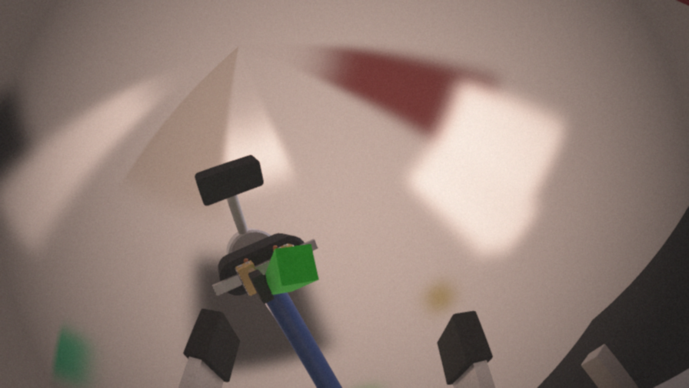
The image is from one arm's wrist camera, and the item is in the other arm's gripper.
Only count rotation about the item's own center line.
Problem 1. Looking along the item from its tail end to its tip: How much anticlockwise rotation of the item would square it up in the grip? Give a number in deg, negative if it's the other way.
-17

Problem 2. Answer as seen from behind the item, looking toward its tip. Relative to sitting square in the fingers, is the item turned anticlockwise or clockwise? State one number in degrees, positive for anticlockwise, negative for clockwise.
17
